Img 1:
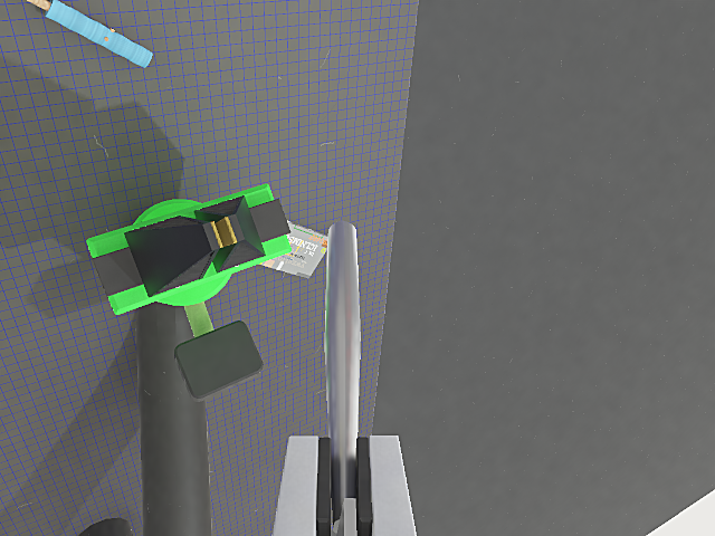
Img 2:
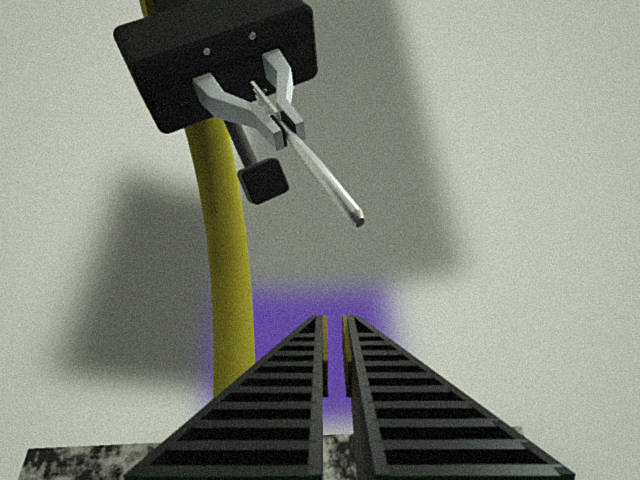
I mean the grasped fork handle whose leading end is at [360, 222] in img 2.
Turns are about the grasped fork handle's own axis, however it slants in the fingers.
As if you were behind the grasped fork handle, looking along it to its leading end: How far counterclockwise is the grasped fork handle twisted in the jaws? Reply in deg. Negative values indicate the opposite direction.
-6

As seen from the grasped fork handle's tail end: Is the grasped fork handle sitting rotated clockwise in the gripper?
yes

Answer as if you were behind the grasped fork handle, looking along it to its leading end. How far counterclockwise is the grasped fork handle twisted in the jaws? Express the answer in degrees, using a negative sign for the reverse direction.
-6

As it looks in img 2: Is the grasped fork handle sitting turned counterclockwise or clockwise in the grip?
counterclockwise
